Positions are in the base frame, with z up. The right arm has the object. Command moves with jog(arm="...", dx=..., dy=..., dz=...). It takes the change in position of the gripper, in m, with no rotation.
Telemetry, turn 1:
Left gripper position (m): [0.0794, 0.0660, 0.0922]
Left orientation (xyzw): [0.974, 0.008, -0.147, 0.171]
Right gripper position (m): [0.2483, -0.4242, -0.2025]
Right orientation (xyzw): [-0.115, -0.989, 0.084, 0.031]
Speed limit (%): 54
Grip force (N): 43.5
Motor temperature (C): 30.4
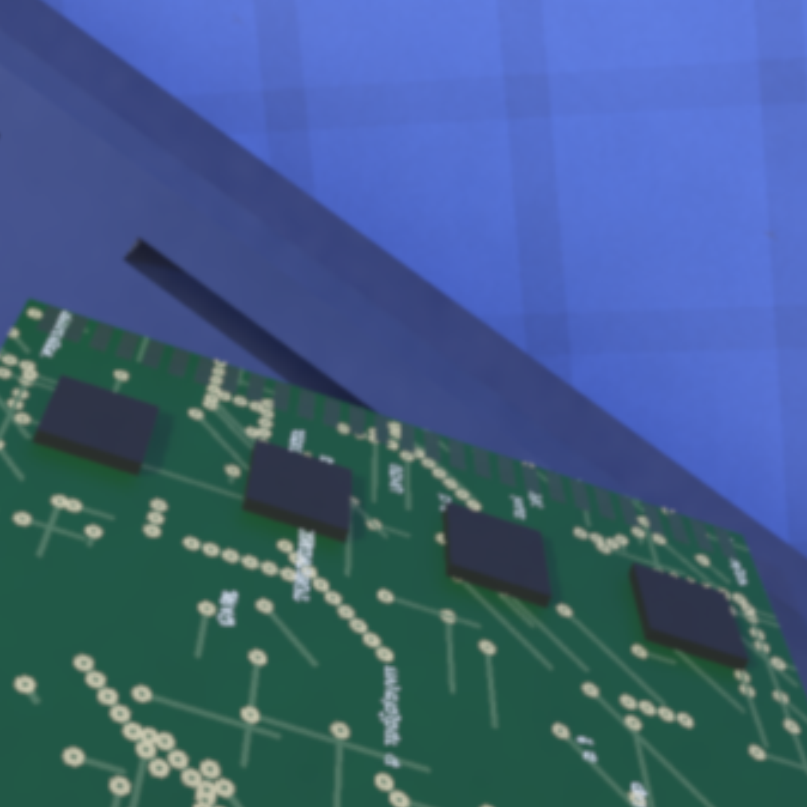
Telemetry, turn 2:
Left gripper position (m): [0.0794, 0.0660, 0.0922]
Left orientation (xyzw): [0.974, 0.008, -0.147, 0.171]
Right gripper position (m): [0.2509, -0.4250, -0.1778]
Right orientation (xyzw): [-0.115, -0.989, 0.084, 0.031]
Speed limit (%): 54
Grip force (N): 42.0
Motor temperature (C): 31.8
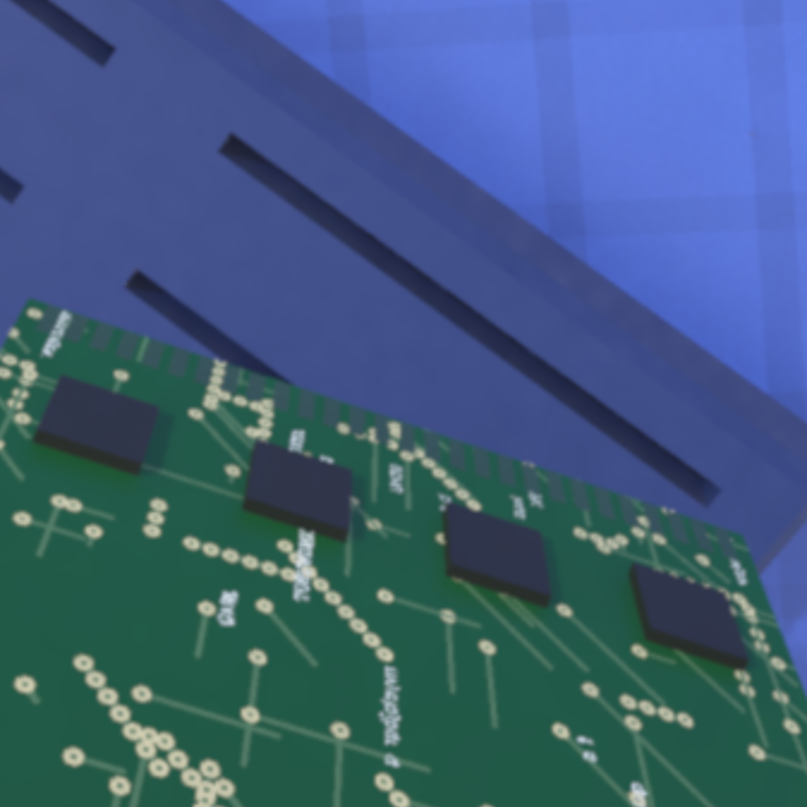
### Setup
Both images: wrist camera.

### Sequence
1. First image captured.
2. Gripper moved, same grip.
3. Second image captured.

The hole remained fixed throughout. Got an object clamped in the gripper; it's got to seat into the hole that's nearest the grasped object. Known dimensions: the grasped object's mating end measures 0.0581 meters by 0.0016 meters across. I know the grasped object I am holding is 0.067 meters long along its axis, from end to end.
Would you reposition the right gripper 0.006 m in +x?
jog(arm="right", dx=0.0060, dy=0.0000, dz=0.0000)

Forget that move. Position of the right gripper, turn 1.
[0.2483, -0.4242, -0.2025]
